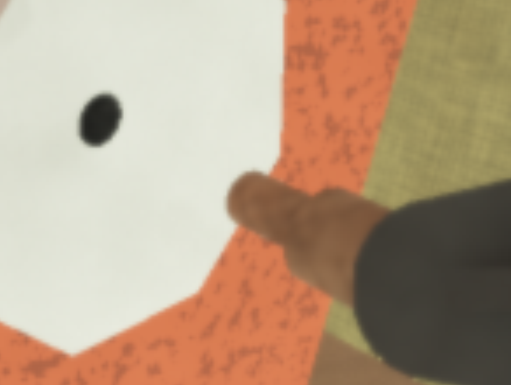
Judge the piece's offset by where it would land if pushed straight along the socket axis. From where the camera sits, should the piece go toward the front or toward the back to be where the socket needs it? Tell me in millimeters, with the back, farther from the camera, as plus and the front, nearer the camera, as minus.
+1.2 mm

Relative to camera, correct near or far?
Far

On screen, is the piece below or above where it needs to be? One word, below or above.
below

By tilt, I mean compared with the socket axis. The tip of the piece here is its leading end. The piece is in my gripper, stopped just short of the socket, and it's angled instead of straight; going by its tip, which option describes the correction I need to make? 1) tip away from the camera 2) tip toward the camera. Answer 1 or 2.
2
